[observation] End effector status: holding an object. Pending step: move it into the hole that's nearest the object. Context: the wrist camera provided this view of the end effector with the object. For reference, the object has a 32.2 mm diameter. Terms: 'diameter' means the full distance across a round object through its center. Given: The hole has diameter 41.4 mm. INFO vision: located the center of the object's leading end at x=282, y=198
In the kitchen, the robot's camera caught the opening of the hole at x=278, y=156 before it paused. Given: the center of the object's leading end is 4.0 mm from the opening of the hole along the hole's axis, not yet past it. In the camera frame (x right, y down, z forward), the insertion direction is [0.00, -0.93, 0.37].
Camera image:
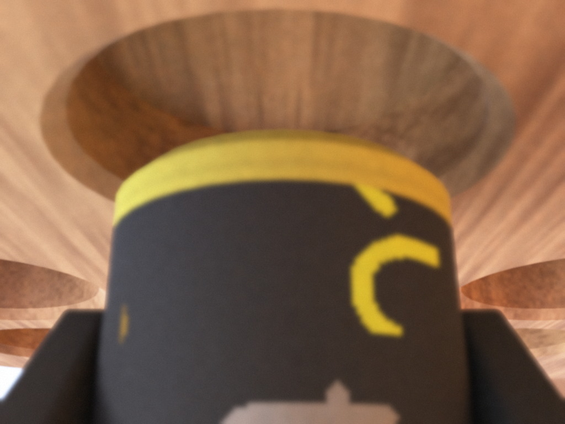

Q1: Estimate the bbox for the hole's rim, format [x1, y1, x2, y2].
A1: [63, 28, 491, 227]
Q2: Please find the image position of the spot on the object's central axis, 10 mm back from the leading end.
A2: x=282, y=295
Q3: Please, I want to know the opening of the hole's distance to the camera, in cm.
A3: 6.6 cm
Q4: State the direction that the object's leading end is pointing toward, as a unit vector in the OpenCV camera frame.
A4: [0.00, -0.93, 0.37]
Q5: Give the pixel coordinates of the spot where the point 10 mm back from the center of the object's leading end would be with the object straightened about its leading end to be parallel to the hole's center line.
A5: x=282, y=295
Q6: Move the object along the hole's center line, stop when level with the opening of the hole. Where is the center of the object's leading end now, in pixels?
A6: x=282, y=161
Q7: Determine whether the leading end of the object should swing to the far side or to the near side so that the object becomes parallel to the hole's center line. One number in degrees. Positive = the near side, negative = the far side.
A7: 0
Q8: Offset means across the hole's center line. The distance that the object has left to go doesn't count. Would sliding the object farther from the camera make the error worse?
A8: Yes
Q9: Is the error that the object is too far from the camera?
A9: Yes
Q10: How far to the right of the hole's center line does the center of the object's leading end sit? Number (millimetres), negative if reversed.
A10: 0.5
